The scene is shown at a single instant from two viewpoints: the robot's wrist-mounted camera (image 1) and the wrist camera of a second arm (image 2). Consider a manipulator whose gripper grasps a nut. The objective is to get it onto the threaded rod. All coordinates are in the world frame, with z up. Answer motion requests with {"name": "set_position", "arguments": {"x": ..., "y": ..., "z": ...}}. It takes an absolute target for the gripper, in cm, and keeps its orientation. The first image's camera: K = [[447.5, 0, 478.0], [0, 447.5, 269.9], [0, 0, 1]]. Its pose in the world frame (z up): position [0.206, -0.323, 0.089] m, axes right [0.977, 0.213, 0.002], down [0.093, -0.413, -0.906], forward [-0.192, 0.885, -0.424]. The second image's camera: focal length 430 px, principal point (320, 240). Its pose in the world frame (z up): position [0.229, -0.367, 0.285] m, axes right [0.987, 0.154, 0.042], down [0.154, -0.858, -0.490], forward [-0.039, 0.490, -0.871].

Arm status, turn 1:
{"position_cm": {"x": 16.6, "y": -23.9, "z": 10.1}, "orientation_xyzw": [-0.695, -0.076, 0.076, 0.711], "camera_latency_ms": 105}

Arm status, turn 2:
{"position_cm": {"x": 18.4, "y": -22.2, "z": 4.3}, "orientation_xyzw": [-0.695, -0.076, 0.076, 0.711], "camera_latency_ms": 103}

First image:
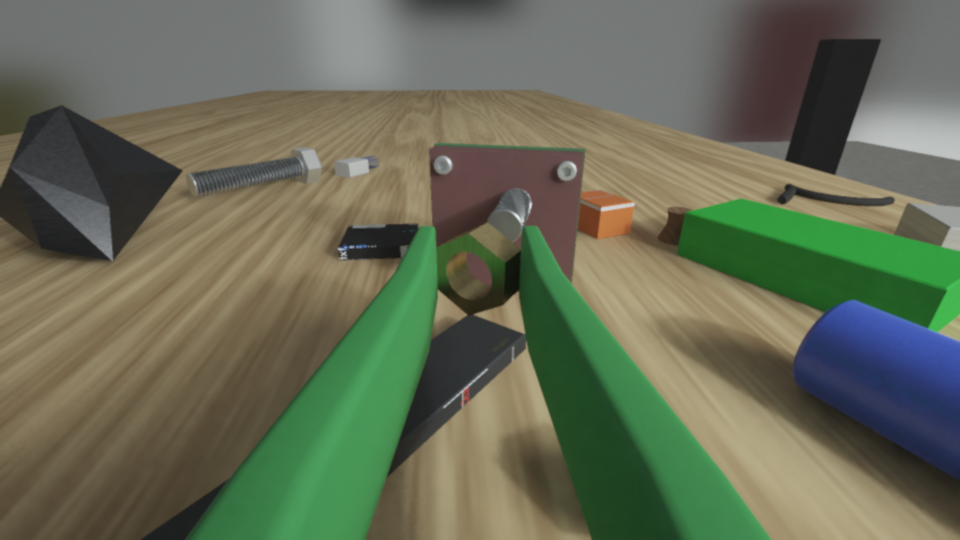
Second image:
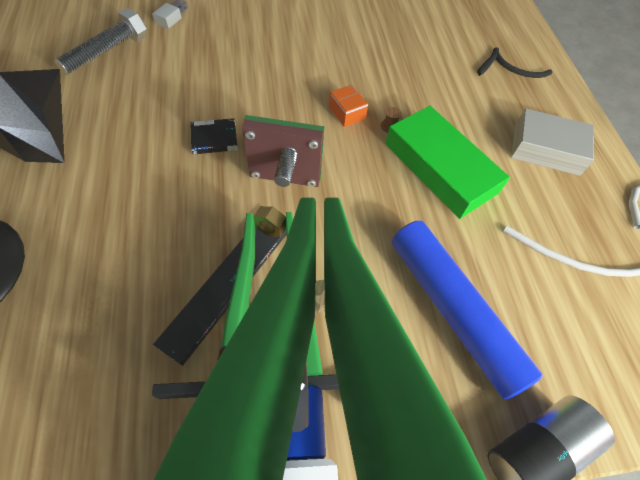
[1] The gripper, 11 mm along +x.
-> {"name": "set_position", "arguments": {"x": 19.5, "y": -22.2, "z": 4.3}}

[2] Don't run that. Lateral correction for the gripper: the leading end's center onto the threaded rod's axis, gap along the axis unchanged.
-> {"name": "set_position", "arguments": {"x": 18.4, "y": -22.2, "z": 4.3}}

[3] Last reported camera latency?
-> 103 ms

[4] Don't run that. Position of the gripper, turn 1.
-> {"x": 16.6, "y": -23.9, "z": 10.1}
